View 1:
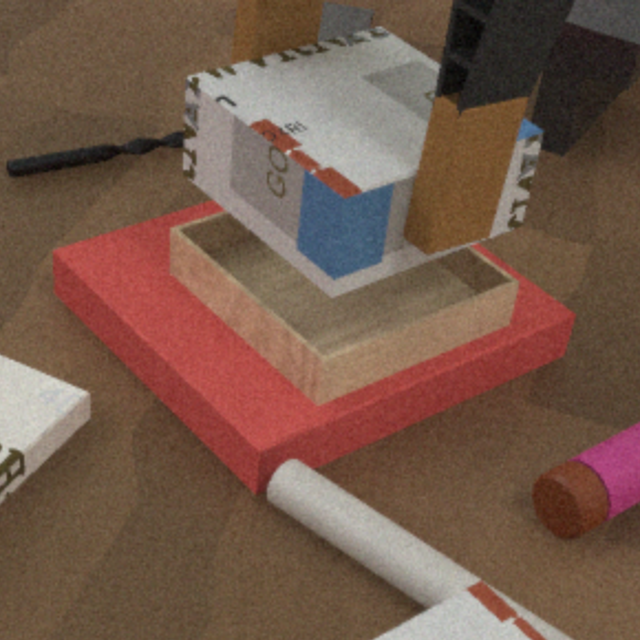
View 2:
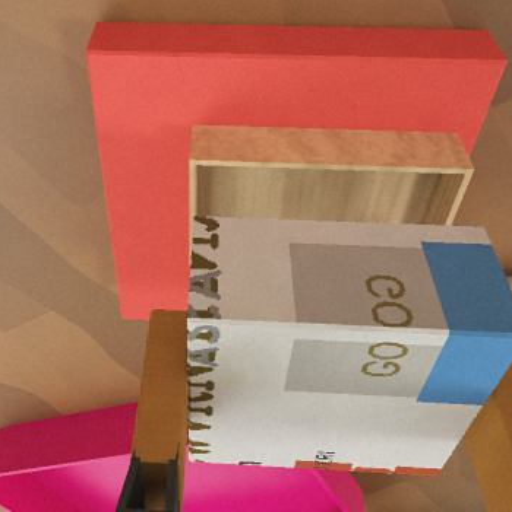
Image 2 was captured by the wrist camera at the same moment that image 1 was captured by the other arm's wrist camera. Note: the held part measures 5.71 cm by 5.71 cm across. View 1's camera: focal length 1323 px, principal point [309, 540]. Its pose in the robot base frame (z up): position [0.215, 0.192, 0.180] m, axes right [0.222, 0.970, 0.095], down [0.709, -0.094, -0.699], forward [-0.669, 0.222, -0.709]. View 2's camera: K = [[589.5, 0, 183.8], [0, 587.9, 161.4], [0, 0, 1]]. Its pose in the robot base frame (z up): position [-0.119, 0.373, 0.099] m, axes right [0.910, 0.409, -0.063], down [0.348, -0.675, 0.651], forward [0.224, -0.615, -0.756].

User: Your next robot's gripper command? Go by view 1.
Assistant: It's lined up and straight, so slide it straight in.
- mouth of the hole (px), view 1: [344, 255]
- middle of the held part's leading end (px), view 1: [351, 202]
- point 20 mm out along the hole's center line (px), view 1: [354, 181]
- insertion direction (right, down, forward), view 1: [-0.09, 0.70, 0.71]
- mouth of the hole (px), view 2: [311, 256]
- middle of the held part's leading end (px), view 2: [317, 304]
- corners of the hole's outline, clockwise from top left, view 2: [195, 164], [465, 174], [402, 328], [195, 318]
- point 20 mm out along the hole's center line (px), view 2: [320, 325]
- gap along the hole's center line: 0.0144 m
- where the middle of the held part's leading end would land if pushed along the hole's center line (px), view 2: [310, 256]
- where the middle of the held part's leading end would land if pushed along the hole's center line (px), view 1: [344, 254]
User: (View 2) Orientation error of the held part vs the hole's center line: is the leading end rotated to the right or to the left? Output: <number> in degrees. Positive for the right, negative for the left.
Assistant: 0
